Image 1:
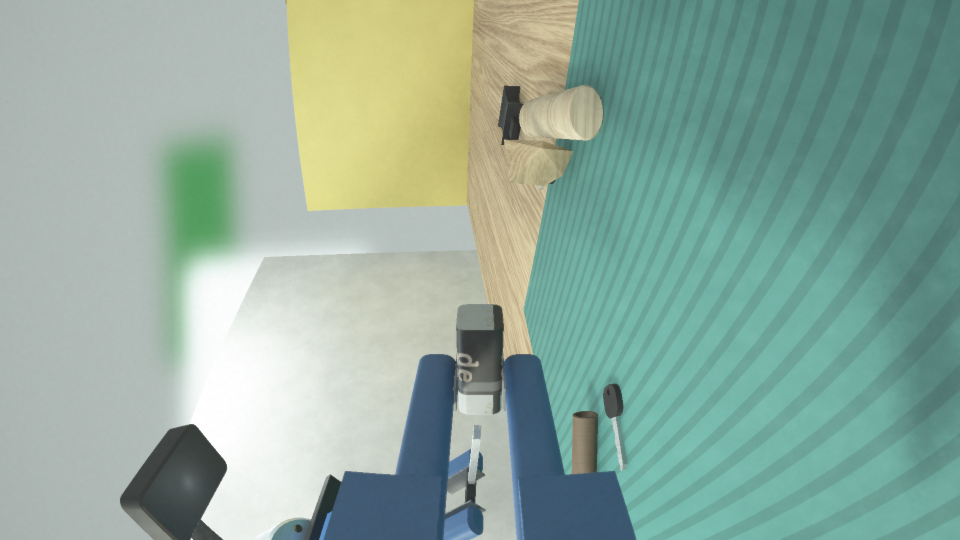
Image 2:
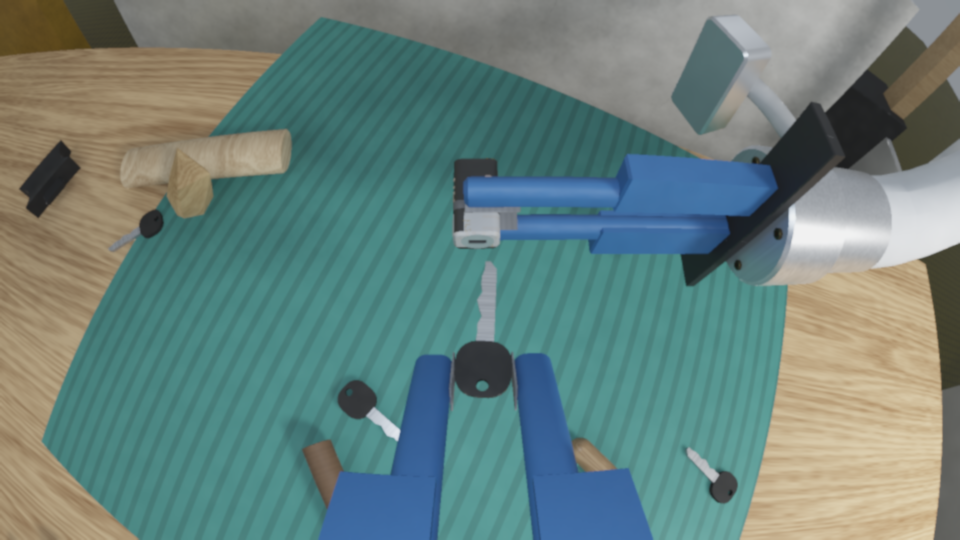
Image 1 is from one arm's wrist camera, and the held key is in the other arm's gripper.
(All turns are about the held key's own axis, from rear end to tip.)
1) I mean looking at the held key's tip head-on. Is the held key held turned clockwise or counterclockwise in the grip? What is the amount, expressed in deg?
0°

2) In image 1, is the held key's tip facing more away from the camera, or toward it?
toward

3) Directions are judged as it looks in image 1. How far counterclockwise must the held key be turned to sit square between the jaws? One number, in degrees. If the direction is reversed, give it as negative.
0
